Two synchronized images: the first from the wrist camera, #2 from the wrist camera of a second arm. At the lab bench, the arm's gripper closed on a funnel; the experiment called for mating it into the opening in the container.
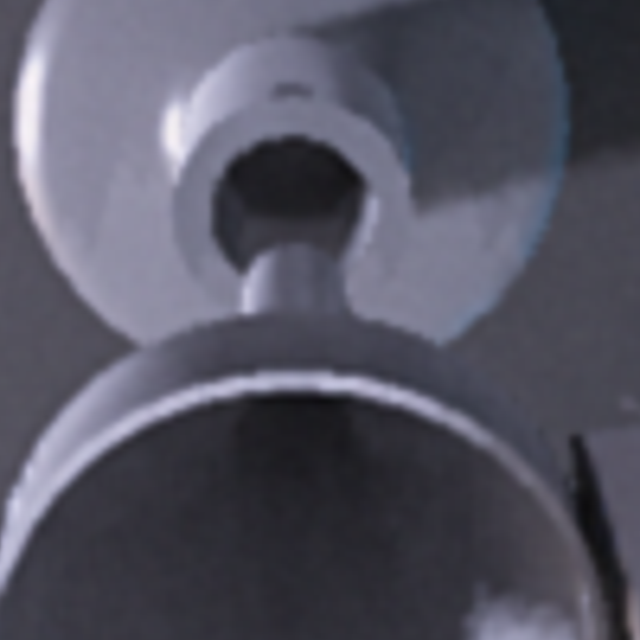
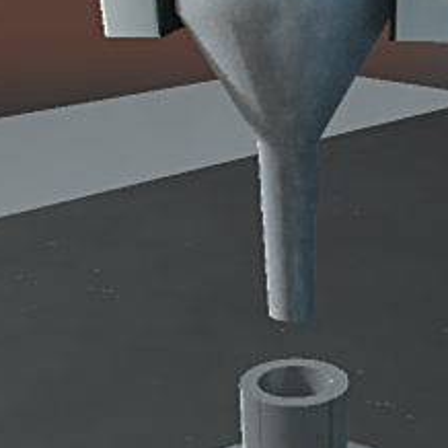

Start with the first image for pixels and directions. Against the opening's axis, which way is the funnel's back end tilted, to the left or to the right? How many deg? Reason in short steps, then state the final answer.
Leading end at [295, 292]
50 mm back along its center line: [295, 569]
If it were straight, that would be at [294, 569]
The difference has a component of 0.6 px to the right
At about 16.54 px/mm, that's 0.6 / 16.54 = 0.0 mm
Its back end leans asin(0.0 / 50) = 0° that way
Final answer: 0 degrees
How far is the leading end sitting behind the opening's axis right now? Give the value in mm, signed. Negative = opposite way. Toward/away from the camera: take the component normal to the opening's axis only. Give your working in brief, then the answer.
The first image: leading end at [295, 292], opening at [292, 214]
The second image: leading end at [291, 312], opening at [294, 381]
Let g be the gap along the axis, d the offset away from the first image's camera, and s the offset to the right in the first image
s ≈ 0.4 mm
In the first image it looks 6.3 mm out along the axis: 0.3 g + 0.95 d = 6.3
In the second image it looks 12.6 mm out along the axis: 0.9 g - 0.41 d - 0.14 s = 12.6
Solving: g = 14.9 mm, d = 1.9 mm
Final answer: 1.9
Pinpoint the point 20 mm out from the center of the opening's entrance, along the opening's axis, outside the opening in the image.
[291, 291]
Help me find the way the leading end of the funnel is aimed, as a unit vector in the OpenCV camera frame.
[-0.03, -0.27, 0.96]
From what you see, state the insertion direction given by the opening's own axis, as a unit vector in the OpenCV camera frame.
[-0.03, -0.27, 0.96]
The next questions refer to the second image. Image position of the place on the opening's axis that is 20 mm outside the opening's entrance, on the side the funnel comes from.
[292, 282]
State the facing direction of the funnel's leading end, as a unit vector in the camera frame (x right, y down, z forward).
[0.01, 0.88, 0.47]
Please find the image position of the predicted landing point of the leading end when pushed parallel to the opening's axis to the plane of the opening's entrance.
[293, 385]
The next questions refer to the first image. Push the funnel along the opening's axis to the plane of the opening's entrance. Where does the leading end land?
[296, 234]
